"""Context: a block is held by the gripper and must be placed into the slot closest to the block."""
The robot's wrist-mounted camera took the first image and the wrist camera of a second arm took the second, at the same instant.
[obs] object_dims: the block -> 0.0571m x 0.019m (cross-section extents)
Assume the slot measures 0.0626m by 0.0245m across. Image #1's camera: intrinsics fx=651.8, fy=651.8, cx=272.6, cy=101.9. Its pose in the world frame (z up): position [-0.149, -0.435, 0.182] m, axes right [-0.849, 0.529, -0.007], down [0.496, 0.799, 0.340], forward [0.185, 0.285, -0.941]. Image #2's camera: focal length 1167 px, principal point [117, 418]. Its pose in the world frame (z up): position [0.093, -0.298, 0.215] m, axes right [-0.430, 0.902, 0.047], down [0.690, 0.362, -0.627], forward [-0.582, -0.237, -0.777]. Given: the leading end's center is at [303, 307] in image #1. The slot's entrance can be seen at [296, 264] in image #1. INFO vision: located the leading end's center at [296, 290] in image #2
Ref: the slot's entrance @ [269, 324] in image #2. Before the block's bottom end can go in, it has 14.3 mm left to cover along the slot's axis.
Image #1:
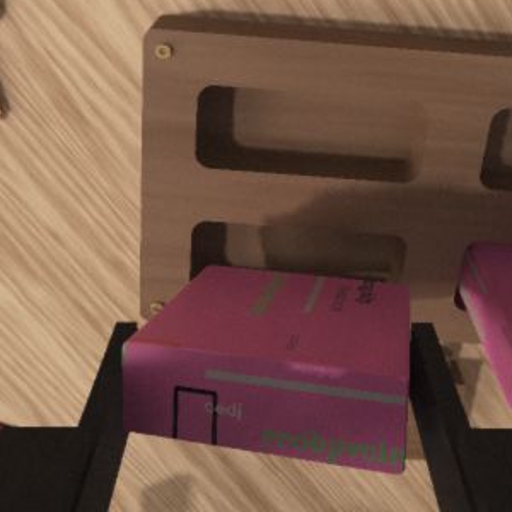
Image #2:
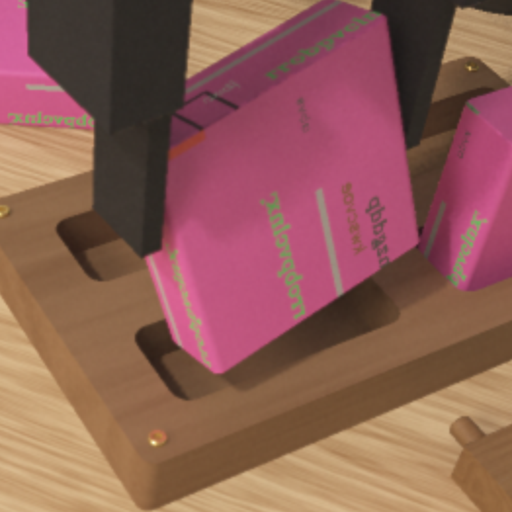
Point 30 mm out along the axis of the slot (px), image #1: [300, 333]
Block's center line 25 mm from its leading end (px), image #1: [286, 344]
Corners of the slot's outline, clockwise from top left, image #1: [192, 219], [409, 235], [396, 306], [188, 291]
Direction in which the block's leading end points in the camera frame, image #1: [0.21, -0.04, 0.98]
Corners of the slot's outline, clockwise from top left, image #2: [127, 332], [348, 252], [408, 317], [180, 405]
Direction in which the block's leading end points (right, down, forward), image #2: [0.29, 0.70, 0.65]
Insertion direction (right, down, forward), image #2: [-0.05, 0.63, 0.78]
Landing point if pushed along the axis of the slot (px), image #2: [286, 334]
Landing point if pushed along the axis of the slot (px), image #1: [301, 277]

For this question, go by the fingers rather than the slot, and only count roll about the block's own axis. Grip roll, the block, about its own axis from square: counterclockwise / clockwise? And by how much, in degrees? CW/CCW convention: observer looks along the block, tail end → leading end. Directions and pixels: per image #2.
1.9° clockwise

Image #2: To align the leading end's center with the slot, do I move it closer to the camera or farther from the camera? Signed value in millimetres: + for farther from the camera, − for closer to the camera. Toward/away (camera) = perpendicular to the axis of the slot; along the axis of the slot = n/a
2.0

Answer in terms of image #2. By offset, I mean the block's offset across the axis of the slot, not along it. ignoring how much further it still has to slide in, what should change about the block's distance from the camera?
make it farther

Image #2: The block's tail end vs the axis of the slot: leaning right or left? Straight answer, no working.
Left

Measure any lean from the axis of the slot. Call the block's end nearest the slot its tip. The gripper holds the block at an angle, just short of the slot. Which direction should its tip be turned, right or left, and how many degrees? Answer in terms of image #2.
Left, 20.7 degrees

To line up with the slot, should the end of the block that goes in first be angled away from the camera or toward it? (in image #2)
away

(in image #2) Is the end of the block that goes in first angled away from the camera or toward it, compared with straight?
toward
